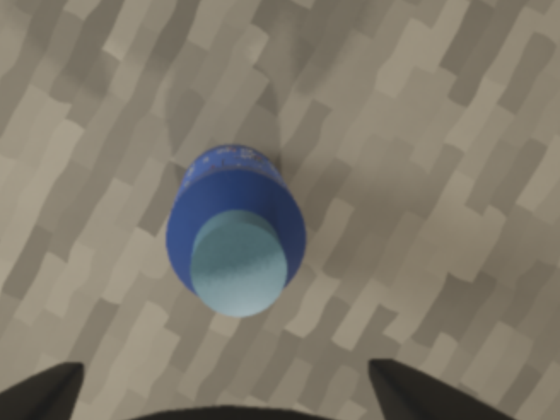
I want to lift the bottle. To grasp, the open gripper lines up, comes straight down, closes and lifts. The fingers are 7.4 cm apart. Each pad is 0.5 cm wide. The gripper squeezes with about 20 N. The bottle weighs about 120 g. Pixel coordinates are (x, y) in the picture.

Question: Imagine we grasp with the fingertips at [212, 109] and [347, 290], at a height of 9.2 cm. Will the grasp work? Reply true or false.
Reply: false
